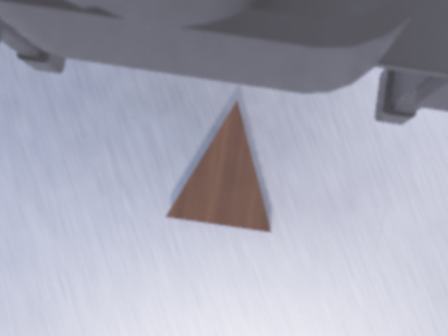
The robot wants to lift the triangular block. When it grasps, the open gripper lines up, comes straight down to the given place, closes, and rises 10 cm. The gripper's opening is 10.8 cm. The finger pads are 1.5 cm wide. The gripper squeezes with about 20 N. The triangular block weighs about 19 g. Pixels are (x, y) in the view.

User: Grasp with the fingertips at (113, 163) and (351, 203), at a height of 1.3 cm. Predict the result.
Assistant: It's held firmly, and lifts cleanly.
